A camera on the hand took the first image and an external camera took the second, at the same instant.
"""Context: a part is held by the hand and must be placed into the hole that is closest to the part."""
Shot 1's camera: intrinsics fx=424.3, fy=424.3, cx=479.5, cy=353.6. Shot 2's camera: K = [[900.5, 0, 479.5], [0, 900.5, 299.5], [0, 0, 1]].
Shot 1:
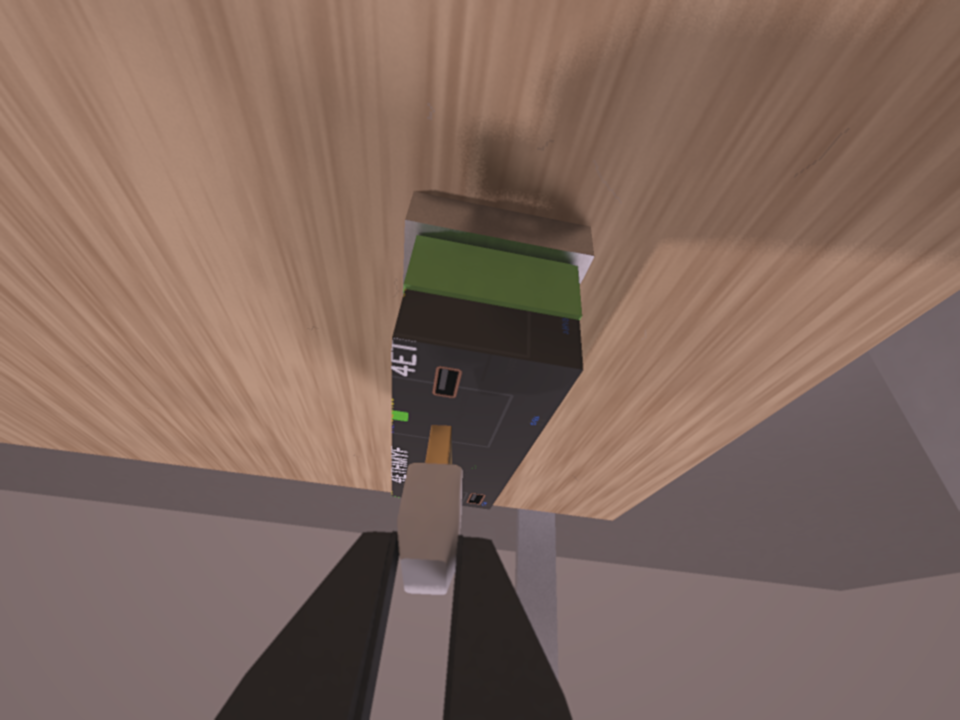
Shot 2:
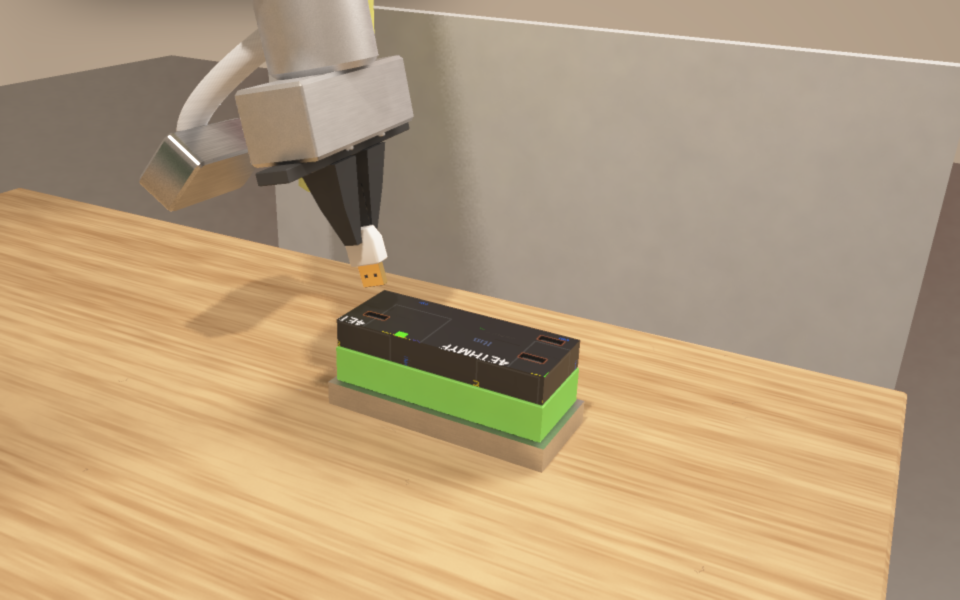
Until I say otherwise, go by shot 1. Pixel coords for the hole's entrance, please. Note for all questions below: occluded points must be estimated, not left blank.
(446, 382)
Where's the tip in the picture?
(442, 443)
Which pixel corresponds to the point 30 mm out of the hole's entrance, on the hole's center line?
(428, 504)
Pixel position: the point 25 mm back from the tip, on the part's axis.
(428, 550)
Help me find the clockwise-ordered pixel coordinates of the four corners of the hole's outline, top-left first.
(438, 367), (459, 370), (453, 396), (434, 393)
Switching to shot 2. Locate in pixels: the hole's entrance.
(376, 315)
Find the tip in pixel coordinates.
(375, 285)
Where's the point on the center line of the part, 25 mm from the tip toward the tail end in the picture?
(362, 237)
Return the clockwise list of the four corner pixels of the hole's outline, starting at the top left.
(363, 314), (368, 311), (389, 316), (384, 320)
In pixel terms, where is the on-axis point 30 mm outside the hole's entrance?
(375, 261)
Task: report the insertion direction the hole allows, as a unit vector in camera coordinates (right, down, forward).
[-0.04, 0.91, 0.41]
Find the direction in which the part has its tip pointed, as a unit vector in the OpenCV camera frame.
[0.23, 0.93, 0.27]
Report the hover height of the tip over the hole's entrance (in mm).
16.5 mm
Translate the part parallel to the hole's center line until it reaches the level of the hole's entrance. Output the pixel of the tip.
(376, 314)
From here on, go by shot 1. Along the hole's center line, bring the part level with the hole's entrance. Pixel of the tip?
(451, 381)
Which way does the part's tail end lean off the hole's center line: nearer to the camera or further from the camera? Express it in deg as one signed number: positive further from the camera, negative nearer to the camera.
-17.4
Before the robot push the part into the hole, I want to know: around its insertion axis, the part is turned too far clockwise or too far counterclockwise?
Too far counterclockwise
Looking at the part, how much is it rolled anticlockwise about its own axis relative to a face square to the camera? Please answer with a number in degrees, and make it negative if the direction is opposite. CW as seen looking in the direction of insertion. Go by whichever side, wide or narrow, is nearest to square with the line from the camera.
5.8
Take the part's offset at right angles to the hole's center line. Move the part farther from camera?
Yes
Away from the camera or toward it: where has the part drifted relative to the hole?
Toward it
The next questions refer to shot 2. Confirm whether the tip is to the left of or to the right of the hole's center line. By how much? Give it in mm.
left, 0.2 mm
